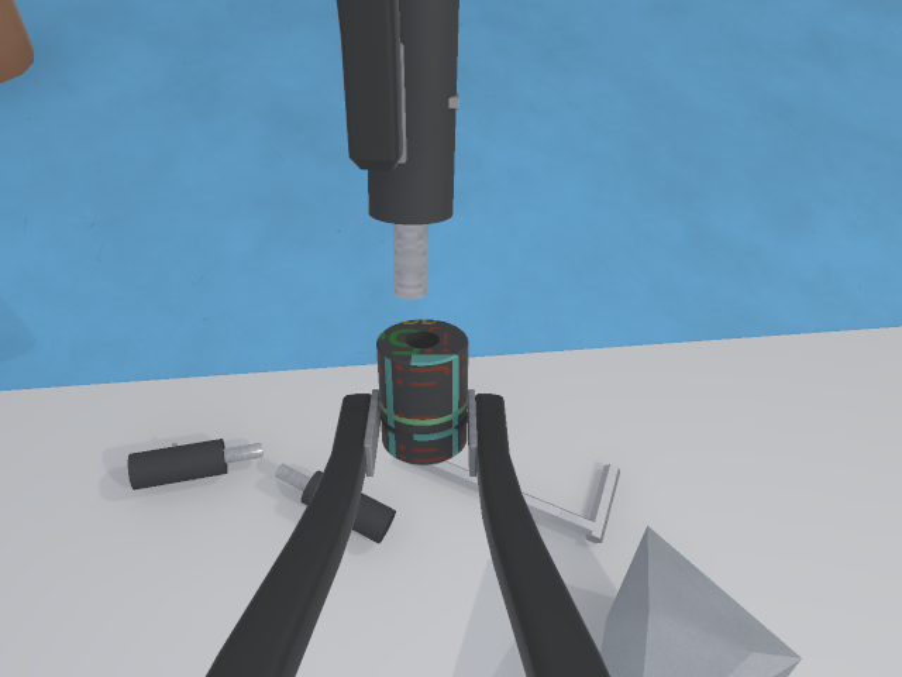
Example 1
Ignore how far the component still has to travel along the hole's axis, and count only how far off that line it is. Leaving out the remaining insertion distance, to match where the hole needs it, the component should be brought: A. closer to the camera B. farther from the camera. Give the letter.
B
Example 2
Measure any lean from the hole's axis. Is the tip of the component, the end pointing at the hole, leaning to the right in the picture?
No
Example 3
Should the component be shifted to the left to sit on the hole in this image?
No
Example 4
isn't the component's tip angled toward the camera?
yes
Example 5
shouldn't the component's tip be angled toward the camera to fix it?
no
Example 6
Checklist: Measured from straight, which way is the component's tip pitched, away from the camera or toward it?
The tip is pitched 4° toward the camera.
